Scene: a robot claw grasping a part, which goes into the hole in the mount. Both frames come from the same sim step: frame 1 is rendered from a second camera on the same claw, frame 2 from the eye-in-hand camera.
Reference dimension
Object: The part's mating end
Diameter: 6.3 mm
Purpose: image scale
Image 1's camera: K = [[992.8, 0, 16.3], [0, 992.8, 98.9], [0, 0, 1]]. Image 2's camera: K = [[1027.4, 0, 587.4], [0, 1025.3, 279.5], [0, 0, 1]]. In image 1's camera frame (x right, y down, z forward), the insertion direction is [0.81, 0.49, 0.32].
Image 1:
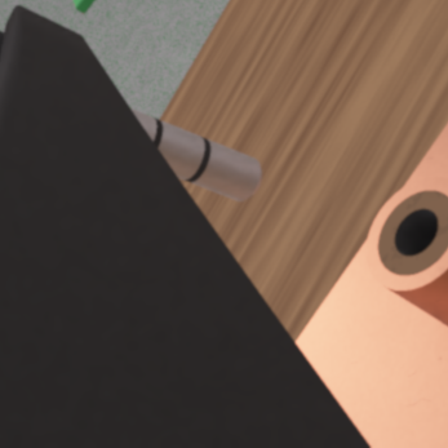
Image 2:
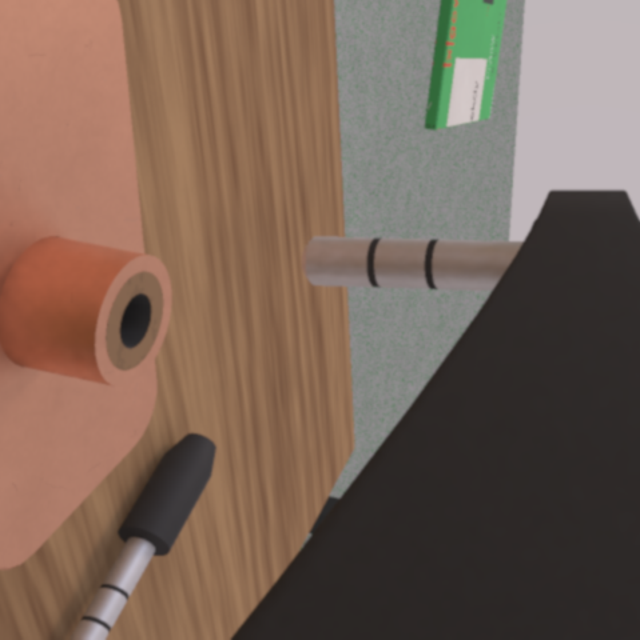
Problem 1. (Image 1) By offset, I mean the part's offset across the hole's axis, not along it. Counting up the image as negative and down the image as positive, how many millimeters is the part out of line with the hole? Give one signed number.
+6.3 mm
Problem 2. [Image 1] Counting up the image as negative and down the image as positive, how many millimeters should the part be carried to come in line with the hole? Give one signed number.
-6.3 mm
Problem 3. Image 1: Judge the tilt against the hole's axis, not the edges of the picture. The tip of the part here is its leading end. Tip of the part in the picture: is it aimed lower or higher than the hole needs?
higher
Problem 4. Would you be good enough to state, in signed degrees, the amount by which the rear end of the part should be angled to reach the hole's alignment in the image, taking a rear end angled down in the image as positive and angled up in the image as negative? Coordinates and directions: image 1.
-10°
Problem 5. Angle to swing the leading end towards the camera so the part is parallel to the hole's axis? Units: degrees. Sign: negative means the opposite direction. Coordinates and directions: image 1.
-2
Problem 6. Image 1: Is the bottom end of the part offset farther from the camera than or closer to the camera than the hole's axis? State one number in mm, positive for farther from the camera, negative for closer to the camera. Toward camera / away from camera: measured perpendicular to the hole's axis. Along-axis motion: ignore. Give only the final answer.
11.8
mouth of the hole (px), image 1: (416, 232)
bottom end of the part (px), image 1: (252, 182)
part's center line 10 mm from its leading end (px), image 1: (191, 157)
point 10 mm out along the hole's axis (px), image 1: (363, 197)
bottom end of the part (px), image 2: (309, 260)
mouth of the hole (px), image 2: (135, 320)
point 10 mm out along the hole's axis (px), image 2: (211, 336)
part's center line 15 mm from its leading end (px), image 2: (420, 263)
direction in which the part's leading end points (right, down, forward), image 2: [-0.99, -0.03, 0.15]
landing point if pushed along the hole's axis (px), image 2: (181, 235)
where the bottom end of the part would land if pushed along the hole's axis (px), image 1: (341, 238)
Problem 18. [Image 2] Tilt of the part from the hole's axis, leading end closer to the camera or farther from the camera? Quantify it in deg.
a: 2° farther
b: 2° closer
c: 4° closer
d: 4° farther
d
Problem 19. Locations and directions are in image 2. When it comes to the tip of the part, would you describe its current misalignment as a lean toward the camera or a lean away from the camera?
Away
